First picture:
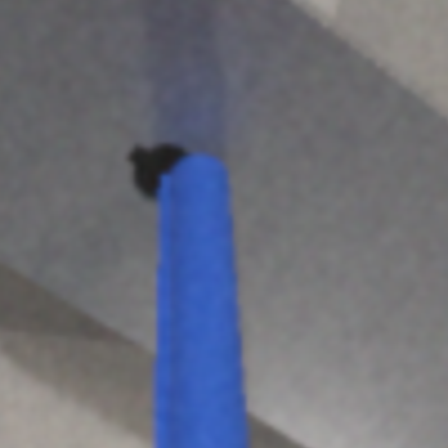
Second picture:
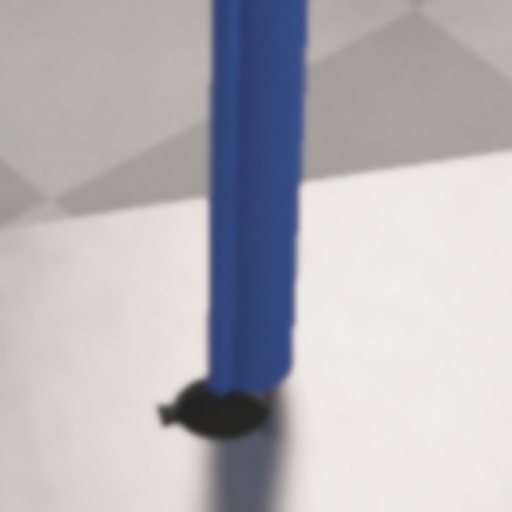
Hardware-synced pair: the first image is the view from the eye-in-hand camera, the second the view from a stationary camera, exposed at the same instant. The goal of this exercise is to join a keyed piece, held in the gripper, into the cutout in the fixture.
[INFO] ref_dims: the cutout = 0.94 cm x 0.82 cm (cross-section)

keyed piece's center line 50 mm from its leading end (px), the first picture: (207, 423)
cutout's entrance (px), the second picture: (220, 406)

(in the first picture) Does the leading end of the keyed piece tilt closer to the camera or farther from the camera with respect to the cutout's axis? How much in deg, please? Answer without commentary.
closer, 3°

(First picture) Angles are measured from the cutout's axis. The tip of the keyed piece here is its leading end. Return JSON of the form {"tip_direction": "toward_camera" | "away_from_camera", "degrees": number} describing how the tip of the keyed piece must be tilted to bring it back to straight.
{"tip_direction": "away_from_camera", "degrees": 3}
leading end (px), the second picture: (252, 362)
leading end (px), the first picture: (199, 180)
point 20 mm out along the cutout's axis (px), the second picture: (213, 216)
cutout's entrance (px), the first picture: (166, 175)
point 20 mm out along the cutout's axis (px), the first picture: (162, 244)

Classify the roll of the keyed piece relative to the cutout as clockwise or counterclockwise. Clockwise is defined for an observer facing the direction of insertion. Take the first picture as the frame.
counterclockwise

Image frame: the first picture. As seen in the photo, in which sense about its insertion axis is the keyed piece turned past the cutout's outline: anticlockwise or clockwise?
anticlockwise
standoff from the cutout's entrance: 2.1 mm
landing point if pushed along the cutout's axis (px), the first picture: (199, 174)
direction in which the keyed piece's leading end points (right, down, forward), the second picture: [0.01, 0.57, 0.82]
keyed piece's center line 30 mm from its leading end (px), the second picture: (260, 72)
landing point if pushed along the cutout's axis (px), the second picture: (253, 381)
